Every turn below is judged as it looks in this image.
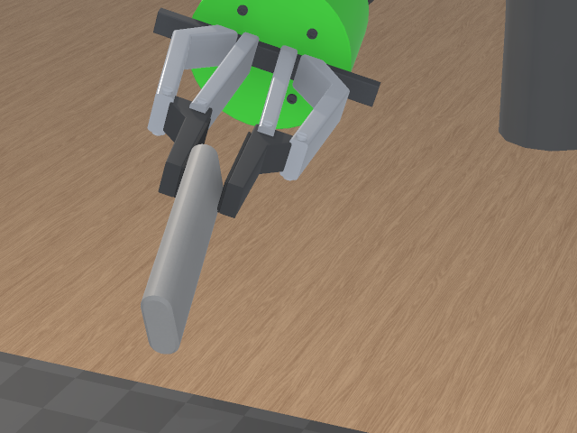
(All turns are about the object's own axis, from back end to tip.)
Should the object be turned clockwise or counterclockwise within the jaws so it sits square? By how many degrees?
Clockwise, 20°
